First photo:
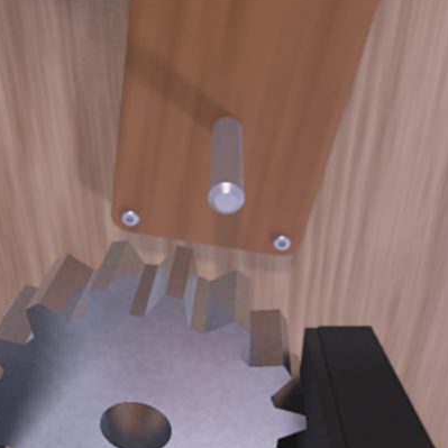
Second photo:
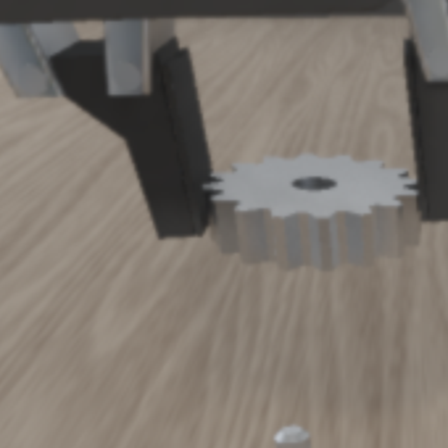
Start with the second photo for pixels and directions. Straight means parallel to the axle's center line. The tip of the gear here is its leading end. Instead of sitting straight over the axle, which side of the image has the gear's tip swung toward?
Left

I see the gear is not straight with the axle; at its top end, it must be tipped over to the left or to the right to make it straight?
It must be tipped to the left.

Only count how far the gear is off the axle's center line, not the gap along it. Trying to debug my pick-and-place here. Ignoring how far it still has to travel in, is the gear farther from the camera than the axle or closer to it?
Farther

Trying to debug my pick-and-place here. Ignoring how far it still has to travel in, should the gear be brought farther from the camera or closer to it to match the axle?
Closer

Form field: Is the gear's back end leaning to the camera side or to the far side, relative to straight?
The back end leans 5° to the camera side.

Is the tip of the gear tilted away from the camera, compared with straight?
Yes

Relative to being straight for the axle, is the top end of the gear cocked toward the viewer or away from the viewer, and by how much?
Toward the viewer, 5°

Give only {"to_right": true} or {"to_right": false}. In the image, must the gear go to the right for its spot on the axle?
{"to_right": false}

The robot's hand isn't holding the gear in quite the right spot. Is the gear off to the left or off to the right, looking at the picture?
It's off to the right.

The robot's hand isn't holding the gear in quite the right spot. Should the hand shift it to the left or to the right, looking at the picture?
It should shift it to the left.
